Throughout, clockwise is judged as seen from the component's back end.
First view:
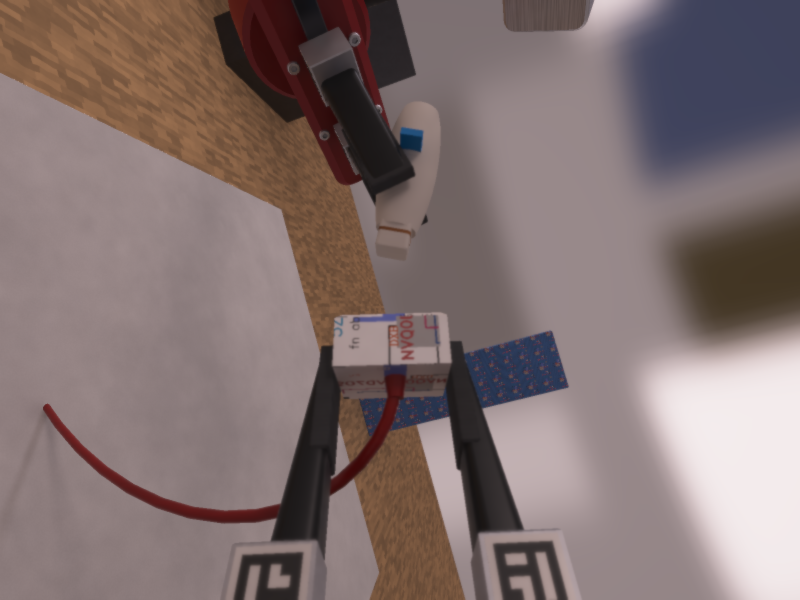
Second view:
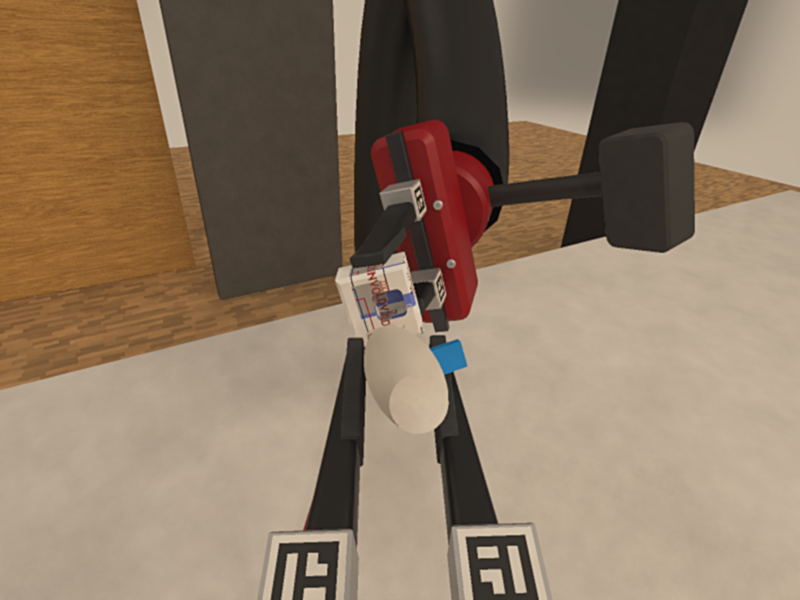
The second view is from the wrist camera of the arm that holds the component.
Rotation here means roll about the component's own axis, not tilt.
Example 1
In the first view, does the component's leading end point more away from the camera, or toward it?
toward
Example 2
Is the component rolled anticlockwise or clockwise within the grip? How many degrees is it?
anticlockwise, 15°
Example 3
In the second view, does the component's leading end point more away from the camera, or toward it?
away
